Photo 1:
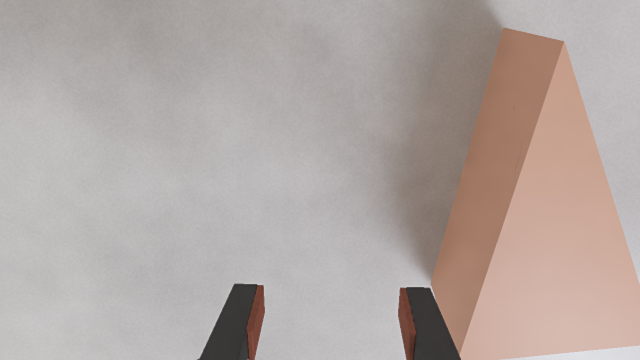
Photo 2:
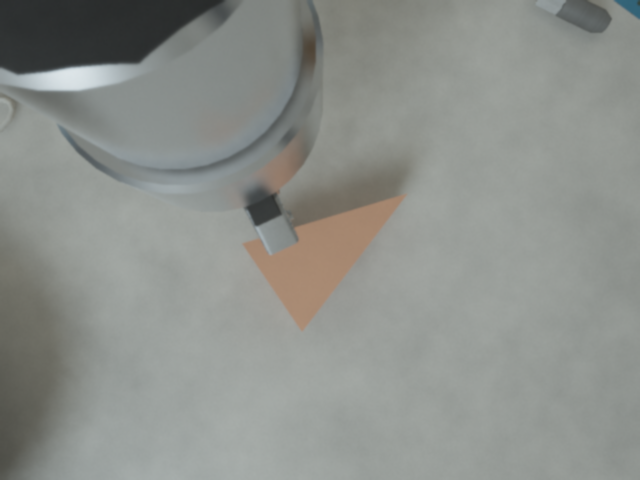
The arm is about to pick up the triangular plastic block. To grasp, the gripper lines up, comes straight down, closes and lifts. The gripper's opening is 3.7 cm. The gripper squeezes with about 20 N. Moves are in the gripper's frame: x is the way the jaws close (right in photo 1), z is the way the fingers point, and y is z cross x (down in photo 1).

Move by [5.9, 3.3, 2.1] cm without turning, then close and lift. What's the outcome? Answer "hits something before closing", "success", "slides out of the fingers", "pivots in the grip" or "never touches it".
never touches it

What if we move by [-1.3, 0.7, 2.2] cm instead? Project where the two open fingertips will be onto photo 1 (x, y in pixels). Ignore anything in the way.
[235, 274] and [348, 276]

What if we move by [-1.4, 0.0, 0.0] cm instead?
[214, 297] and [347, 299]
